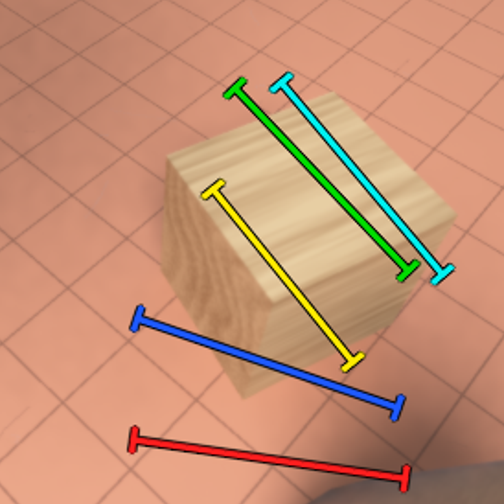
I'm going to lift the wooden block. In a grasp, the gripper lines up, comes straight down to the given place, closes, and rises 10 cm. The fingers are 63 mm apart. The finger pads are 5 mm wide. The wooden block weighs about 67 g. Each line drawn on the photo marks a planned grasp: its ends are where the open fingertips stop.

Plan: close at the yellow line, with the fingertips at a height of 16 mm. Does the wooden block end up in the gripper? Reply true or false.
true
